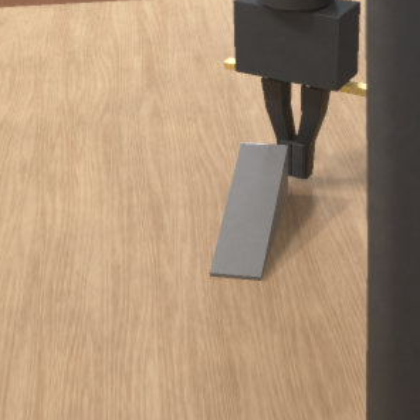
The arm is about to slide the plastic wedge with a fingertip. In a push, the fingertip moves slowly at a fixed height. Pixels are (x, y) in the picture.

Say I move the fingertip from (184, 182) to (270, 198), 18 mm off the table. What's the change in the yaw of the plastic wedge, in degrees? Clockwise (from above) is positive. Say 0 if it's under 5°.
30
